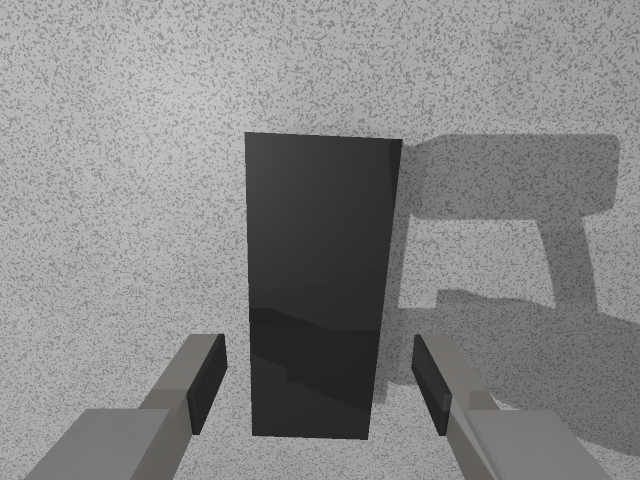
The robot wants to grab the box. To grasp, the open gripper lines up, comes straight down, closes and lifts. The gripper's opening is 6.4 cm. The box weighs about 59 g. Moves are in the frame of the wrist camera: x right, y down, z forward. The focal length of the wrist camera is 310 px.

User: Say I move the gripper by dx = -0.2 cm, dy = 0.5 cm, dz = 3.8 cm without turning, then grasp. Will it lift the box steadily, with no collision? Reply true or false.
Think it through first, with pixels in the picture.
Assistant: Open fingertips: [246, 331] and [383, 332]
Their height above the table: 2.0 cm
Way in: clear.
The fingers overlap it by 1.0 cm from their tips.
Width at the pads: 5.6 cm
Once gripped, the pads press on it head-on.
Weight: about 59 g
Center of mass: [316, 293], 1.7 cm horizontally from the middle of where it's gripped
The pads can hold that.
Answer: true

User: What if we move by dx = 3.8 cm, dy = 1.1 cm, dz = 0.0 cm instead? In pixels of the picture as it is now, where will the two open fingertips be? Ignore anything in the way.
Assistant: [337, 382] and [522, 382]

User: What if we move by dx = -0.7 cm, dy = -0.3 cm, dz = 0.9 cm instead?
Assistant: [214, 334] and [386, 334]

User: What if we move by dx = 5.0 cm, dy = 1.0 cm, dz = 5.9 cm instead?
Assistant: [352, 330] and [472, 330]

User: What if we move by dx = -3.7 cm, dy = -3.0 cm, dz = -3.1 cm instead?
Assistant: [33, 272] and [296, 273]
